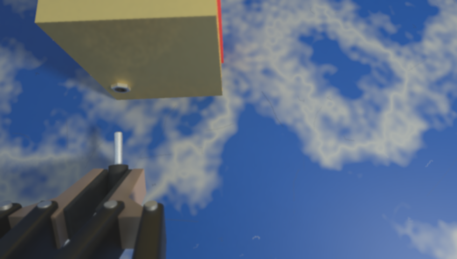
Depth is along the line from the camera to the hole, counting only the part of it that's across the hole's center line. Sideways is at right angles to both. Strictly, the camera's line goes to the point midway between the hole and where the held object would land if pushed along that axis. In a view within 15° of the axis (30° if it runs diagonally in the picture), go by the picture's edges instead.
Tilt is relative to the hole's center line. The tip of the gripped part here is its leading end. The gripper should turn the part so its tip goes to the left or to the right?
So the tip goes to the right.
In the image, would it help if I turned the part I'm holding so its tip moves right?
Yes
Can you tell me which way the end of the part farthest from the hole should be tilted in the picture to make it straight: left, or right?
Left
